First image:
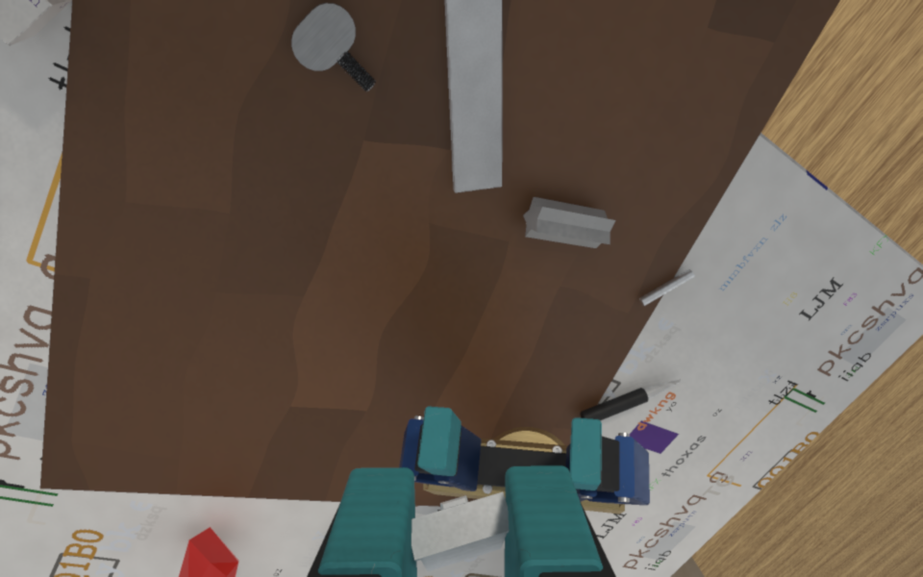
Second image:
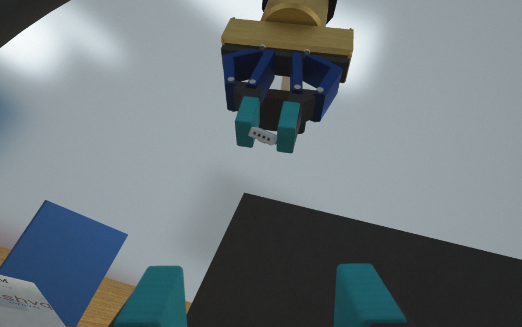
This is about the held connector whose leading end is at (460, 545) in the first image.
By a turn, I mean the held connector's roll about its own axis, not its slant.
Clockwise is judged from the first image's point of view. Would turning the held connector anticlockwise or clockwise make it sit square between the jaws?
clockwise
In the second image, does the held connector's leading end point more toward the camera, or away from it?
toward
